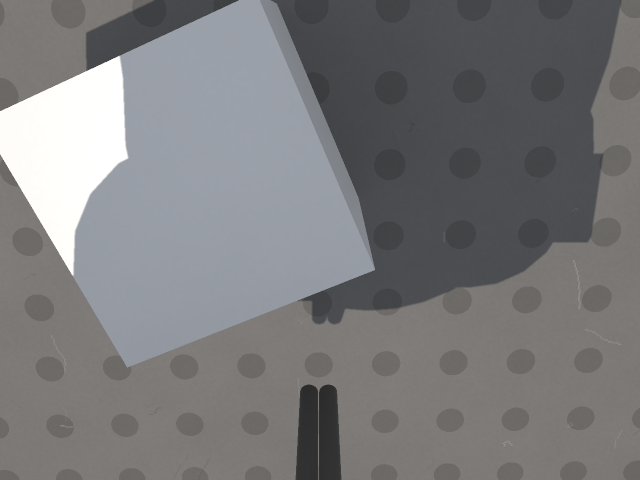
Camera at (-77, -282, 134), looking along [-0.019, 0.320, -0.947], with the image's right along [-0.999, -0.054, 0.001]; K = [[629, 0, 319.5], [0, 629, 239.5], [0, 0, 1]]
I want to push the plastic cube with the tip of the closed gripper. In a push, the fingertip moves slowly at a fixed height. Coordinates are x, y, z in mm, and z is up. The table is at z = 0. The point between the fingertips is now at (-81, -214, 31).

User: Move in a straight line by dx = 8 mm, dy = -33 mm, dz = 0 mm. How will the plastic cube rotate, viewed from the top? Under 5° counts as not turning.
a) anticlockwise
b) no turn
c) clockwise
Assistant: a

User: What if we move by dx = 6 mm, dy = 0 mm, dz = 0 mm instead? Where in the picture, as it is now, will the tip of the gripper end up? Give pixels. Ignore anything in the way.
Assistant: (287, 404)
